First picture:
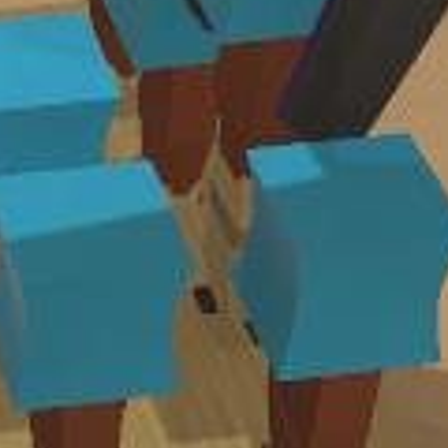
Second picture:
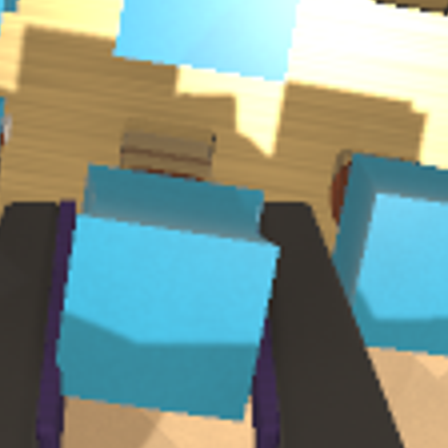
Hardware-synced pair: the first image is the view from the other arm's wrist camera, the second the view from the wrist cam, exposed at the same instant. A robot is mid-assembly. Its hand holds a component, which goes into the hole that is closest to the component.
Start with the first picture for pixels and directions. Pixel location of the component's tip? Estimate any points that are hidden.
[230, 305]
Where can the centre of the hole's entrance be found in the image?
[230, 315]
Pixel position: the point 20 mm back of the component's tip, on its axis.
[250, 169]
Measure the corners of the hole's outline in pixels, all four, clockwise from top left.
[189, 286], [242, 281], [271, 344], [217, 350]
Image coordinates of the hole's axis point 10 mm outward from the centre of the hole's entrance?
[239, 249]
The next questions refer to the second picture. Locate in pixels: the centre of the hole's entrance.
[167, 145]
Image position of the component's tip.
[164, 147]
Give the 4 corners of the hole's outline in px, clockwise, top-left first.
[125, 114], [217, 129], [208, 176], [118, 162]
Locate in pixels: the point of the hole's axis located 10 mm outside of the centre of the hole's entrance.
[168, 166]
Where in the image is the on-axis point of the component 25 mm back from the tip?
[163, 204]
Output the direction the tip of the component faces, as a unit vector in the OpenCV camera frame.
[0.01, -0.23, 0.97]
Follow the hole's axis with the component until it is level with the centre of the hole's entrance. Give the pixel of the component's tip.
[164, 143]
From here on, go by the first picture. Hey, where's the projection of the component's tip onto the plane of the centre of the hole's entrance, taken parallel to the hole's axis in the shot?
[229, 318]
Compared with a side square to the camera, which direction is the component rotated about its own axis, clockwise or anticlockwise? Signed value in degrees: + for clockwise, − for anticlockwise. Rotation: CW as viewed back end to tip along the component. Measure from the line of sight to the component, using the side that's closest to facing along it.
-21
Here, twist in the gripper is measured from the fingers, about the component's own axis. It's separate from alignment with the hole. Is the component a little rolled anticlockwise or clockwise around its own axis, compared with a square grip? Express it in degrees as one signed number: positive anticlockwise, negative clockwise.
-9
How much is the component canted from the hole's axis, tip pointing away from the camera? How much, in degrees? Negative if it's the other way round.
0
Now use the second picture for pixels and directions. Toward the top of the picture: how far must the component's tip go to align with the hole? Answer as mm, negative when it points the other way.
-0.3
